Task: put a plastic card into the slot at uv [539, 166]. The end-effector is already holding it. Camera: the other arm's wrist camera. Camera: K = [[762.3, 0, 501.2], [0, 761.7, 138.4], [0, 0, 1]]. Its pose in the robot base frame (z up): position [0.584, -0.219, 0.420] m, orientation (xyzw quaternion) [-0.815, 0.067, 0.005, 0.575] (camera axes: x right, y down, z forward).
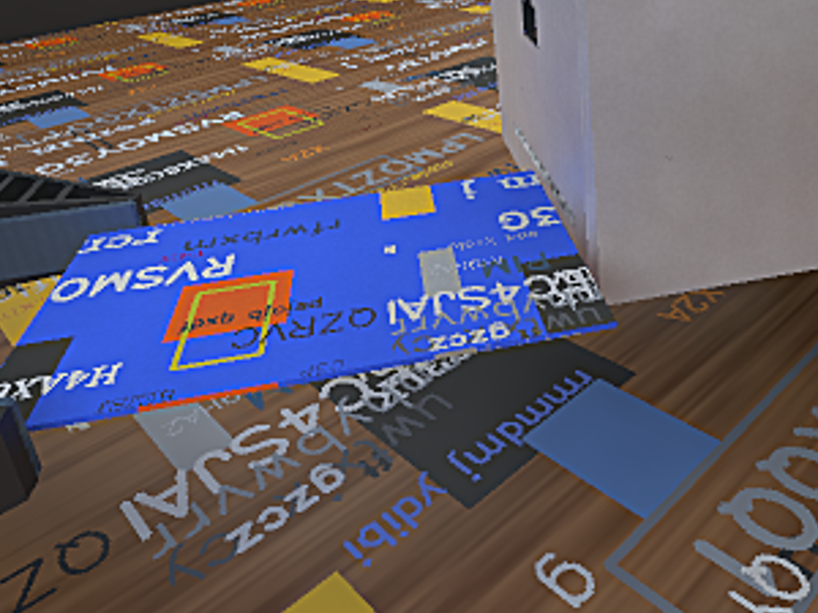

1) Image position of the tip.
(567, 233)
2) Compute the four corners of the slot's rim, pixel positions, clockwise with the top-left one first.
(515, 124), (572, 214), (573, 223), (515, 130)
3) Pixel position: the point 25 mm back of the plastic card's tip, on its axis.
(422, 256)
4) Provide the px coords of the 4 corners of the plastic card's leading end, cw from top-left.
(534, 172), (614, 316), (614, 321), (535, 176)
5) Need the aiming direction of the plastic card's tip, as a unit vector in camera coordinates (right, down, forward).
[0.98, -0.14, 0.14]
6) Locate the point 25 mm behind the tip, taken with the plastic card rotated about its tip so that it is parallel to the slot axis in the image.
(422, 256)
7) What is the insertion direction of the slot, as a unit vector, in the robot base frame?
[1.00, 0.07, 0.00]
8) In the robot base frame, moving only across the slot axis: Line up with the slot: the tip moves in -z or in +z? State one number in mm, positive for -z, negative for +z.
0.2
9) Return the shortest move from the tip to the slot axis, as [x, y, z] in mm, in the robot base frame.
[-2.3, 32.2, -0.2]
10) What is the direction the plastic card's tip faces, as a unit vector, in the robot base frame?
[1.00, 0.07, 0.00]
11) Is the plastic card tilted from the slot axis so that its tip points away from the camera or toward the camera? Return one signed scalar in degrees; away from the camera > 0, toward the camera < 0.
0
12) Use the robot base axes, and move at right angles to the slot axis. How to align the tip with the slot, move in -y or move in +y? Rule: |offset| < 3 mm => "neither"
+y
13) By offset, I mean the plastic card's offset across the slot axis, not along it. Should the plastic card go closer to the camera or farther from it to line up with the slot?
Farther
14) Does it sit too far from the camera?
No.
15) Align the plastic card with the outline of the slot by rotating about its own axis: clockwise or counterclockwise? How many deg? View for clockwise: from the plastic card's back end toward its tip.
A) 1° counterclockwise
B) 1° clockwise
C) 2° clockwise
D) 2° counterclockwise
D
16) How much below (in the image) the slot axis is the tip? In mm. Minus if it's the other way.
13.4
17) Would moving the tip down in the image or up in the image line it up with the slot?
Up
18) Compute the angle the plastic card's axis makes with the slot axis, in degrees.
0
